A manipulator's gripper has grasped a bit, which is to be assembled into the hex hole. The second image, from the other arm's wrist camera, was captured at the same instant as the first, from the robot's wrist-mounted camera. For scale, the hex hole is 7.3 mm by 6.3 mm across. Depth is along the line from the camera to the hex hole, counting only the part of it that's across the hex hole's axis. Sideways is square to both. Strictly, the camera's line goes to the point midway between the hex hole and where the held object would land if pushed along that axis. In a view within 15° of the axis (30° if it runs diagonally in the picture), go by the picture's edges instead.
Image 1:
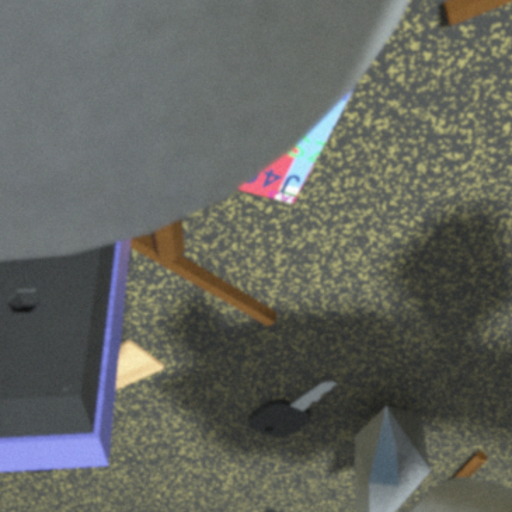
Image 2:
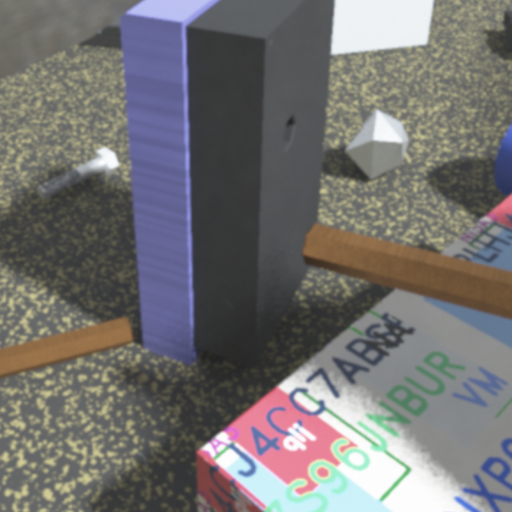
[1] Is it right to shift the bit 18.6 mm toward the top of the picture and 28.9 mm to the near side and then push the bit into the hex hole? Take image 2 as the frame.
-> Not yet. That move goes the wrong way. Twist the bit 5 deg counterclockwise, as seen from its tail end. Shift the bit 18.6 mm toward the top of the picture and 28.9 mm to the far side. Then push it straight in.
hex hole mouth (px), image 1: [24, 301]
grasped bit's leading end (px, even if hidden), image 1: [169, 251]
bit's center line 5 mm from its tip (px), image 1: [167, 234]
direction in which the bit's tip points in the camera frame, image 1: [-0.04, 0.64, 0.77]
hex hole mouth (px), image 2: [289, 132]
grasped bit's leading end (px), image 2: [307, 243]
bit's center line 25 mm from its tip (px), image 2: [470, 285]
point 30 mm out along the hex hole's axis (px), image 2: [441, 164]
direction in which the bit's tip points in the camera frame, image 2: [-0.89, -0.20, 0.42]
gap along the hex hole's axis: 15.4 mm
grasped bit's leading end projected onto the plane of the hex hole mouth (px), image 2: [220, 219]
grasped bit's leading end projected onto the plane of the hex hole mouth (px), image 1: [176, 298]
